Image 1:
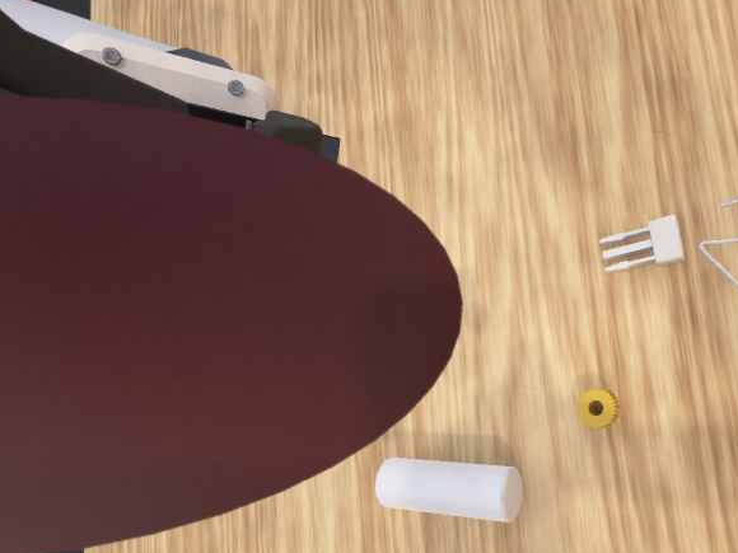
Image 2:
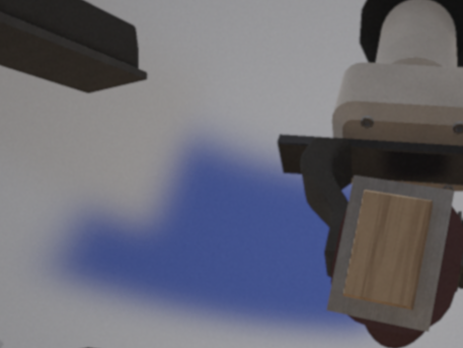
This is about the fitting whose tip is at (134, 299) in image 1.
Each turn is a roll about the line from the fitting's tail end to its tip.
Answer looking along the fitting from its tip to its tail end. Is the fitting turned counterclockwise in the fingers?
no

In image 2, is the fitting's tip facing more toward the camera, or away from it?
toward

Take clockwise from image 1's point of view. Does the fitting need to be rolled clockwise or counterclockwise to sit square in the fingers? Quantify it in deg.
clockwise, 7°

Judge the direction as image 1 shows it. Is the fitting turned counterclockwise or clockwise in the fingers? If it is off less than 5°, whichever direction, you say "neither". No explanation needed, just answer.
counterclockwise
